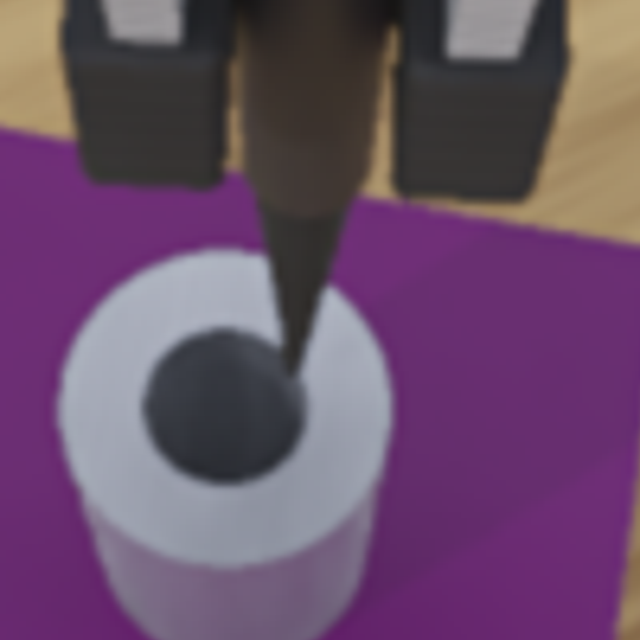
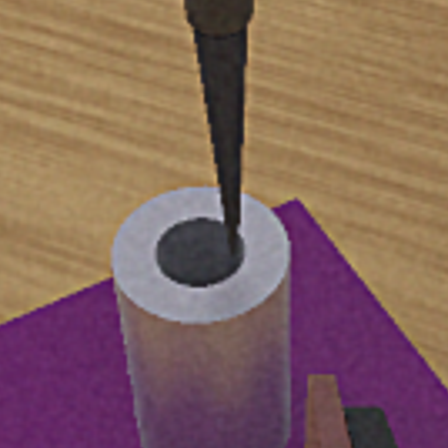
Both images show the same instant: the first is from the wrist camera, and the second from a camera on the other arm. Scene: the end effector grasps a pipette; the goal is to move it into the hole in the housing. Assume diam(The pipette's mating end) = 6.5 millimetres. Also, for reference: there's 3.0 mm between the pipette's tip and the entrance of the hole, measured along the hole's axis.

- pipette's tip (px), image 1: [294, 369]
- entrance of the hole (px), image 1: [225, 406]
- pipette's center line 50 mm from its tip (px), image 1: [309, 101]
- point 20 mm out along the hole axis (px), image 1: [220, 322]
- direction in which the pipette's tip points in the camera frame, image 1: [-0.08, 0.50, 0.86]
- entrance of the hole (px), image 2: [200, 251]
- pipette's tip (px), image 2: [234, 252]
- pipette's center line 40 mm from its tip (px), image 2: [220, 29]
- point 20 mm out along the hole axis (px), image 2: [191, 152]
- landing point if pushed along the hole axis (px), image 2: [234, 265]
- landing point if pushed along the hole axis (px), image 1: [293, 380]

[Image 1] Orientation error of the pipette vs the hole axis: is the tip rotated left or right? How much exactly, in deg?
0 deg

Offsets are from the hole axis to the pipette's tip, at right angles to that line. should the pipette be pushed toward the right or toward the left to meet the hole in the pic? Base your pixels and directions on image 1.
toward the left

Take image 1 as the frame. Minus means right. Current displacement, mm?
-5.2 mm

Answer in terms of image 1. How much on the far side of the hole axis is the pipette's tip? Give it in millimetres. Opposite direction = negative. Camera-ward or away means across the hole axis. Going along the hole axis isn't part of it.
2.0

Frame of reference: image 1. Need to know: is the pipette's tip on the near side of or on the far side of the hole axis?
far side

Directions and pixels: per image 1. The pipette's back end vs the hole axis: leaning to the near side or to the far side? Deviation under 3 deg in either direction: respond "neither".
neither

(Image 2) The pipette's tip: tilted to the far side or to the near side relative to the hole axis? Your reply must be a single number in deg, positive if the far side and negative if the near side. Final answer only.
1
